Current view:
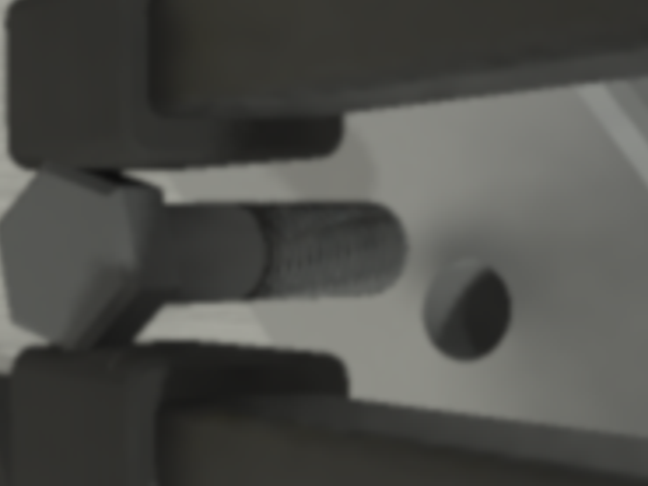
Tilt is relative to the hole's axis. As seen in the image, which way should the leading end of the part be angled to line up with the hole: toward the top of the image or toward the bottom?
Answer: bottom
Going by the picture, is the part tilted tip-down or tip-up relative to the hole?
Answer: tip-up
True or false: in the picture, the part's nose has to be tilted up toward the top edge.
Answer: False
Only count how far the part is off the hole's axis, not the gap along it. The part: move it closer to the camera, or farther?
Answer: Closer
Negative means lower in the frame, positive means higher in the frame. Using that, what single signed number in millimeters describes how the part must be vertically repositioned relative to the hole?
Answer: -3 mm
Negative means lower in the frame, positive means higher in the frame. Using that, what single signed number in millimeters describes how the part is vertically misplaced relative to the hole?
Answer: +3 mm
